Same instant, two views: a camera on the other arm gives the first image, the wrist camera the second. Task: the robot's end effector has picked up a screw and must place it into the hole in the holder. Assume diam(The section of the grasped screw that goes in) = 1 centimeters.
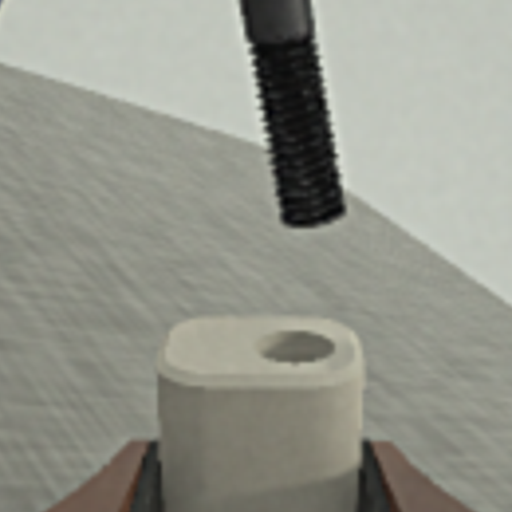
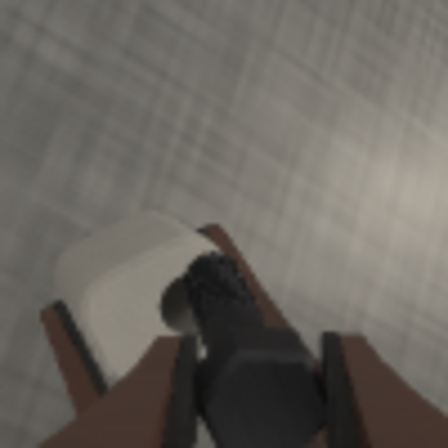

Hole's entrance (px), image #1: (294, 346)
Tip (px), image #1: (313, 217)
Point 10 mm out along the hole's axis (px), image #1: (295, 280)
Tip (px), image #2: (212, 278)
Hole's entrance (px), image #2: (190, 305)
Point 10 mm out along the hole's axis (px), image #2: (205, 317)
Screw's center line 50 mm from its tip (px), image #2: (260, 396)
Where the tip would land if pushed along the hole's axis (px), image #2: (186, 261)
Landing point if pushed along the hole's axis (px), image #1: (311, 325)

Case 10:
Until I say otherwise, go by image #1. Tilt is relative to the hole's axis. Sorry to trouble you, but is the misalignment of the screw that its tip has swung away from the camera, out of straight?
Yes

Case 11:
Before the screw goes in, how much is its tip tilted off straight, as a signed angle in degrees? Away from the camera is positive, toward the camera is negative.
+3°

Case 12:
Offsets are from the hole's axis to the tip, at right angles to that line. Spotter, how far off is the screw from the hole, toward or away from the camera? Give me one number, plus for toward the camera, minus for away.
-7.9 mm

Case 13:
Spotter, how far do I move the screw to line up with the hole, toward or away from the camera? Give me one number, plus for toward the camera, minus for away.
+7.9 mm

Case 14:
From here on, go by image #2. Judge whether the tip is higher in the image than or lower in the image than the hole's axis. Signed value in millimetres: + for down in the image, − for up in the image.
-8.2

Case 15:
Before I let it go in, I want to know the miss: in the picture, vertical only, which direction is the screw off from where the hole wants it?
Up
